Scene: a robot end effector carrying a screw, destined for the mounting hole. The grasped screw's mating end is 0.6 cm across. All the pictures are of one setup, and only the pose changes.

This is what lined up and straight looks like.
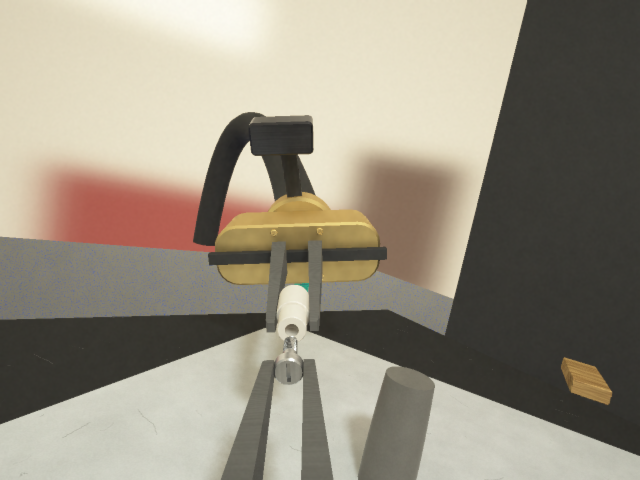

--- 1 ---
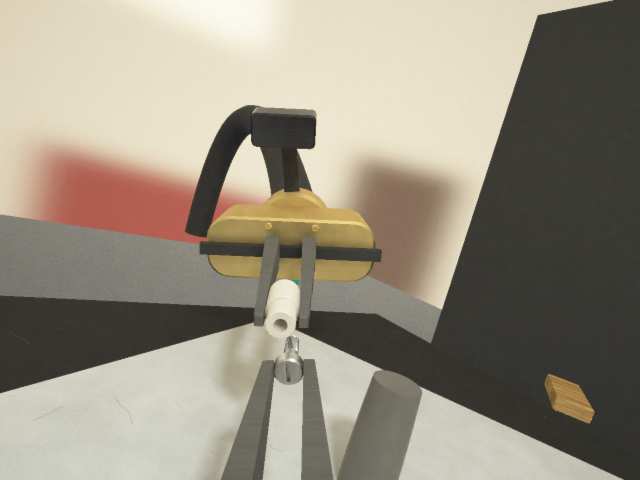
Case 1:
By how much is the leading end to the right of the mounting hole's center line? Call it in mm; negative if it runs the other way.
5.9
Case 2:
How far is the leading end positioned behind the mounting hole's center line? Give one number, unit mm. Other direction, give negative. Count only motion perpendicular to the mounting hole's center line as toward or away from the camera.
3.9

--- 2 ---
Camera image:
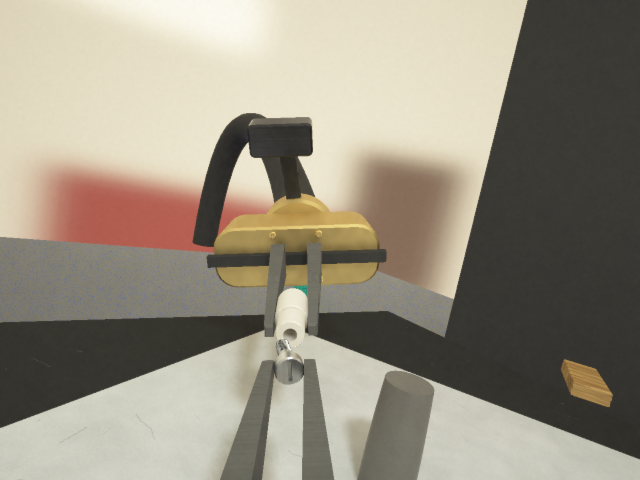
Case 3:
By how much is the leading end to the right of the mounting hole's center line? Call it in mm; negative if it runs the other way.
-3.0

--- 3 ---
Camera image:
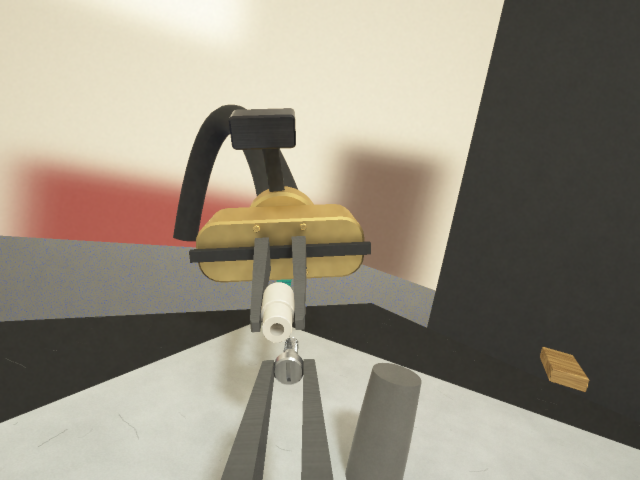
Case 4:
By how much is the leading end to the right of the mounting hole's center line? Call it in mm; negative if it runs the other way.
6.5
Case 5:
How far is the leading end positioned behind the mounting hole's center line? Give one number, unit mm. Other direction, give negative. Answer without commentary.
2.6

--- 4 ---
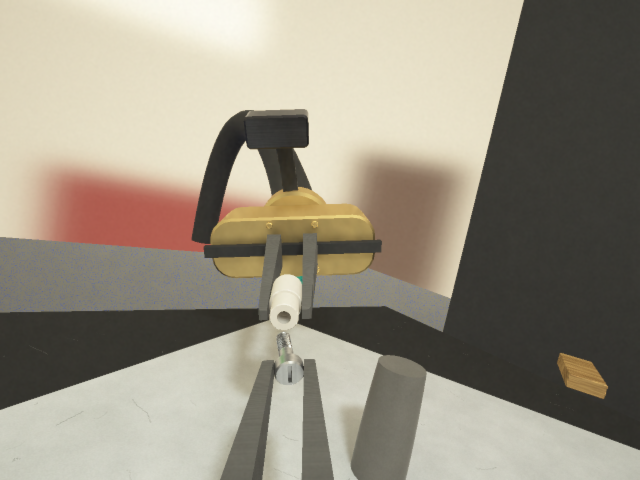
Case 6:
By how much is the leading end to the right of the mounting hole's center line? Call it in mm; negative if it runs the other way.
0.7
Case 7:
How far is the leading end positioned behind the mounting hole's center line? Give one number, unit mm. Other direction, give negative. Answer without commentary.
2.6

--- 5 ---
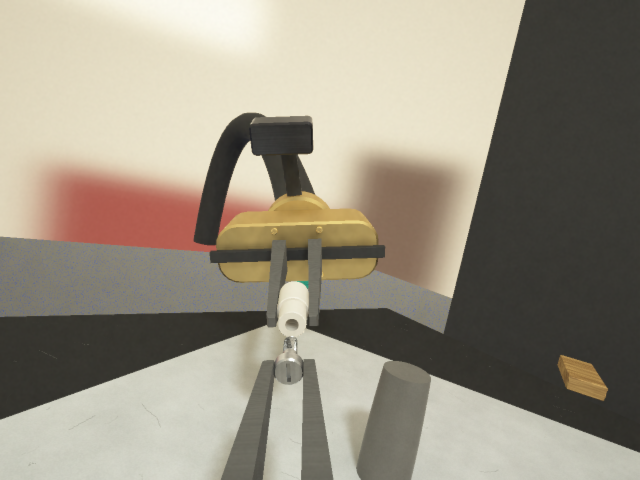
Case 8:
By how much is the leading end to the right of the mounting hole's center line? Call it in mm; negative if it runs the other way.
0.1
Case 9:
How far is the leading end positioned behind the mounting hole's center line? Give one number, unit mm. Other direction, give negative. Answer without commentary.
-0.1

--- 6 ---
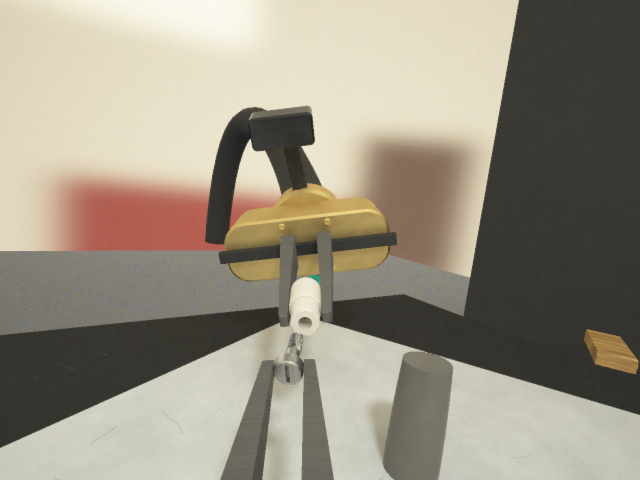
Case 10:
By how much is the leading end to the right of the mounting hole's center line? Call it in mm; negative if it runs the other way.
-3.1
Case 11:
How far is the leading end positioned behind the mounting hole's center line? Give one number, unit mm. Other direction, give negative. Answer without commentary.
0.5

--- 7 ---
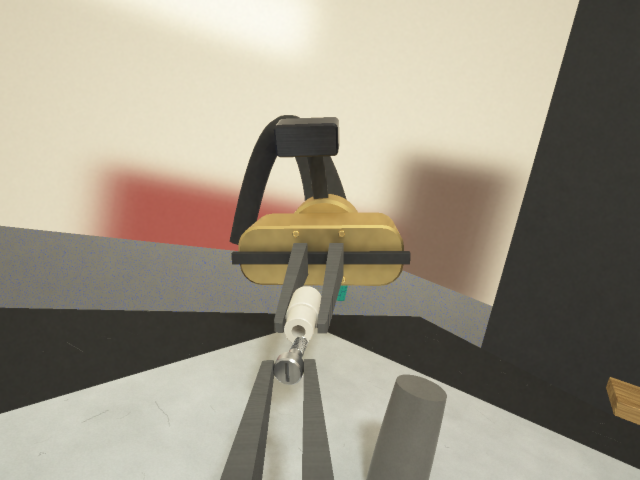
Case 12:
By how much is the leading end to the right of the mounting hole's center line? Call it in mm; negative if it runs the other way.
2.3
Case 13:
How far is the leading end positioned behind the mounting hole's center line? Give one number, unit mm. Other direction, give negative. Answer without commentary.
-0.8
